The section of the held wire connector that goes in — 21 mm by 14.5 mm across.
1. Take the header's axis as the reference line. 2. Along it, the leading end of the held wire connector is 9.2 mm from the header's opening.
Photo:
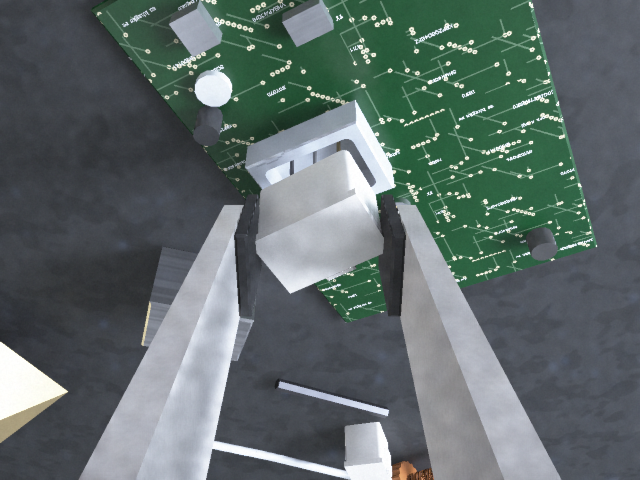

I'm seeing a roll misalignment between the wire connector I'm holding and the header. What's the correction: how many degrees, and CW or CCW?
2° CW

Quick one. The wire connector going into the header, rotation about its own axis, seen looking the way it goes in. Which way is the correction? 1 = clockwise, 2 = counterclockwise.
1
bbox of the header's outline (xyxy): [262, 136, 378, 216]

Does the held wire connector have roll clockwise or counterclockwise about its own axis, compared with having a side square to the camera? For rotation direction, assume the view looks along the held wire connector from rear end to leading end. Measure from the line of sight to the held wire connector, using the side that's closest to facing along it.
counterclockwise

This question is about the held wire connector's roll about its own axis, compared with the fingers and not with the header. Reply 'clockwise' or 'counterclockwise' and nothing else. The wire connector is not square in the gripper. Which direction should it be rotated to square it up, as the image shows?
clockwise

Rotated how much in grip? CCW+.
+29°

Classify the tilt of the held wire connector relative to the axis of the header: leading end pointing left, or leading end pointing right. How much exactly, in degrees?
left, 2°
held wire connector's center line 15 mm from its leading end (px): (320, 239)
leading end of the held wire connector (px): (318, 194)
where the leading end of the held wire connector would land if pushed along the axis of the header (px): (317, 166)
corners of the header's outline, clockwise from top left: (262, 172), (350, 136), (378, 184), (295, 216)

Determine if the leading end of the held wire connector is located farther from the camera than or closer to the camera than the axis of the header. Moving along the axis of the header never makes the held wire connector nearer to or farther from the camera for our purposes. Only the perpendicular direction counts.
closer

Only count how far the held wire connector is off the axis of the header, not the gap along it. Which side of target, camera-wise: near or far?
Near.
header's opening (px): (321, 178)

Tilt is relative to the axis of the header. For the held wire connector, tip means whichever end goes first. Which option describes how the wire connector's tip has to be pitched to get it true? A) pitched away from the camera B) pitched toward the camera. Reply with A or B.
B

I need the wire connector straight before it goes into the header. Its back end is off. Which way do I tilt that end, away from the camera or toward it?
Away from the camera.
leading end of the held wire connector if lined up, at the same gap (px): (321, 206)
